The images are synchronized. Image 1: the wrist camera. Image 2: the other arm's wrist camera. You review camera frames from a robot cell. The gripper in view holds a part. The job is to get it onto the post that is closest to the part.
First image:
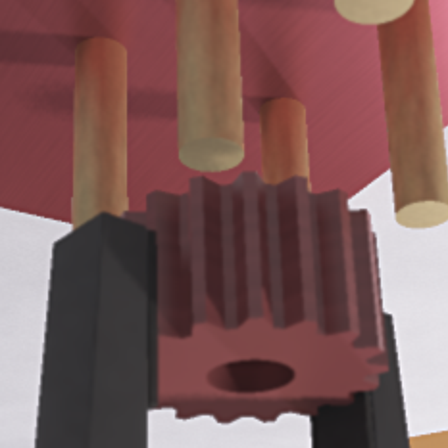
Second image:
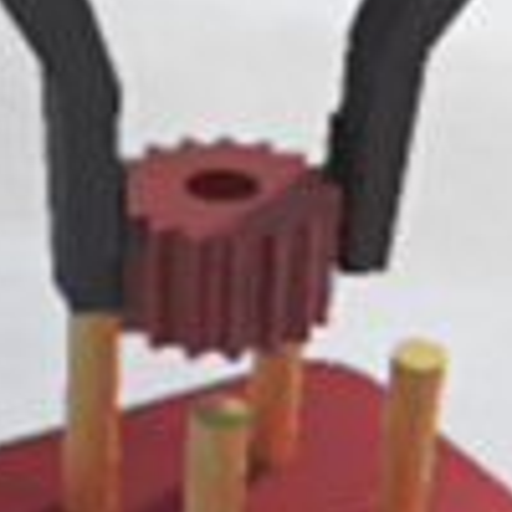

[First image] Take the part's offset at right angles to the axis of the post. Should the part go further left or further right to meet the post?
left
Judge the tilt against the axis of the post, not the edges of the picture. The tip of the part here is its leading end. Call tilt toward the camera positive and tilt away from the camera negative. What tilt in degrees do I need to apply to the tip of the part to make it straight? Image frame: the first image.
+2°
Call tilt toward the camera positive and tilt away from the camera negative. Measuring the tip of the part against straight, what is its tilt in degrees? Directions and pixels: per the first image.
-2°
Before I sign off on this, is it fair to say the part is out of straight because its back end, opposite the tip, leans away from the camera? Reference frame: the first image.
No
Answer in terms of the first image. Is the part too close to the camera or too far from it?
Too close
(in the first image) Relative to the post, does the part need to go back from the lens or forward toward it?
Back from the lens, 3.0 mm.
